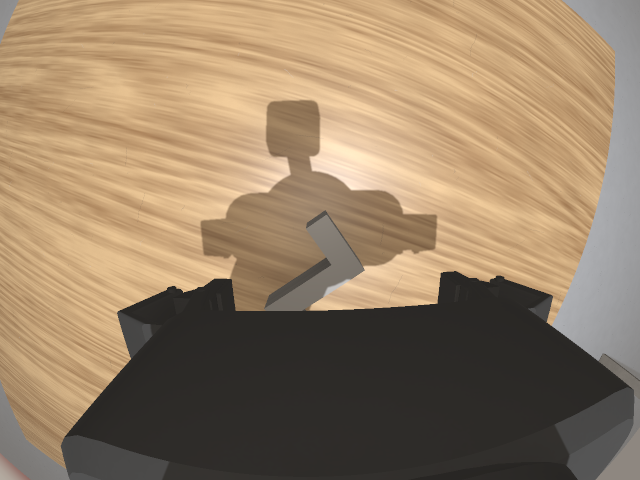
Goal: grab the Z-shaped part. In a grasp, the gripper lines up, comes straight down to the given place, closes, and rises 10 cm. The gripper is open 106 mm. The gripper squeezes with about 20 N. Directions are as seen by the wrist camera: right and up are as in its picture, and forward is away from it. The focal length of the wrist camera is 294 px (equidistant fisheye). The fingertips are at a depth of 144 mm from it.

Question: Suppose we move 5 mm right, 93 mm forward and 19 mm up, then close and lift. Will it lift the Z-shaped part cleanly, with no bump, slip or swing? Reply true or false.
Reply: true

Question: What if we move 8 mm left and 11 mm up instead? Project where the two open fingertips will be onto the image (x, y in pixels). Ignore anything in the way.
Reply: (218, 279) and (424, 273)

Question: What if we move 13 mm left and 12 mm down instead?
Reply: (212, 322) and (414, 317)

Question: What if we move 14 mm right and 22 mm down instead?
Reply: (261, 343) and (457, 331)

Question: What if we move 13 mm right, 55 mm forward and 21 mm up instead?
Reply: (275, 254) and (426, 250)
